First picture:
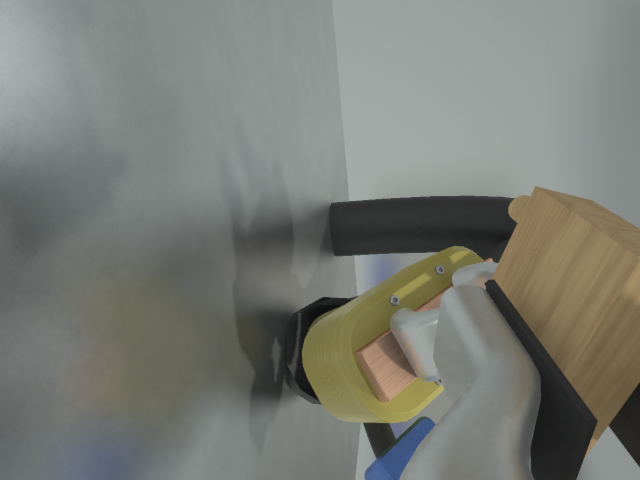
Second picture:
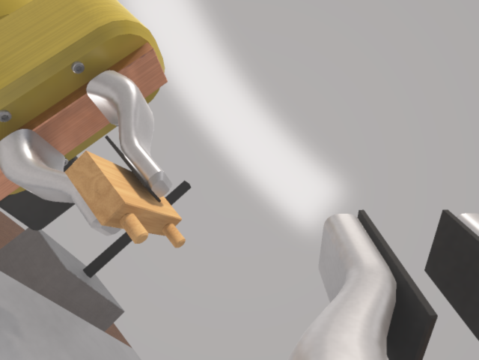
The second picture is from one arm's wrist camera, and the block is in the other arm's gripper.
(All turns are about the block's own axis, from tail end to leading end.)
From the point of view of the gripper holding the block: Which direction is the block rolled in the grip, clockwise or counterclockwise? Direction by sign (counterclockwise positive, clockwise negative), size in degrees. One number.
-14

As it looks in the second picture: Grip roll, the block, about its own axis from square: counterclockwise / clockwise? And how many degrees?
14 degrees counterclockwise

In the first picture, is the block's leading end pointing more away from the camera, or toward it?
Away
